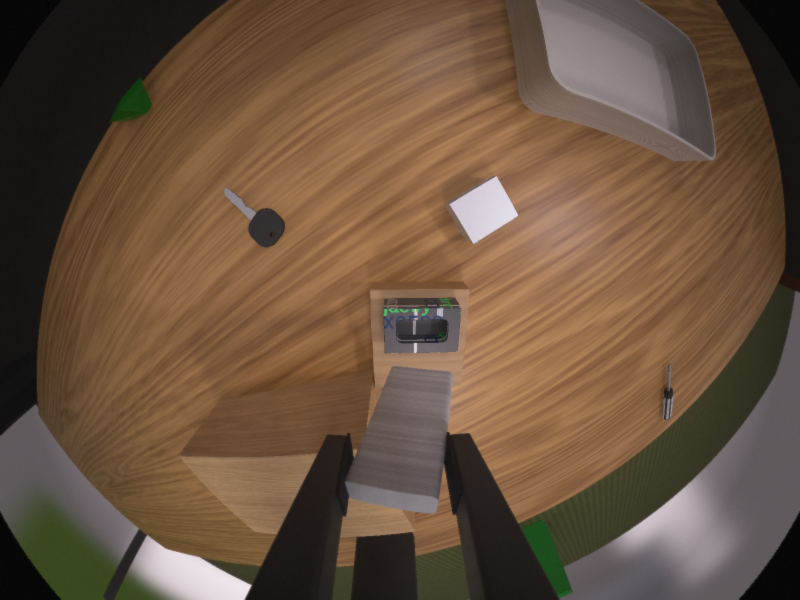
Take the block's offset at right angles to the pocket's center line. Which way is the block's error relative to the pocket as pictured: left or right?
Left
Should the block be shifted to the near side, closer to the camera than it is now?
Yes
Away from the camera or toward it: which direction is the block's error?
Away from the camera.
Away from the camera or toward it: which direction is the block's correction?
Toward the camera.
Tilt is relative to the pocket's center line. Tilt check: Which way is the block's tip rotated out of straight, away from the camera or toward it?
The tip is rotated 2° toward the camera.
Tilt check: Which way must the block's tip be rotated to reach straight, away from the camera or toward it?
The tip must be rotated 2° away from the camera.
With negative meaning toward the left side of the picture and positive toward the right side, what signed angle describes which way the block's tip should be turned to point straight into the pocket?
-13°
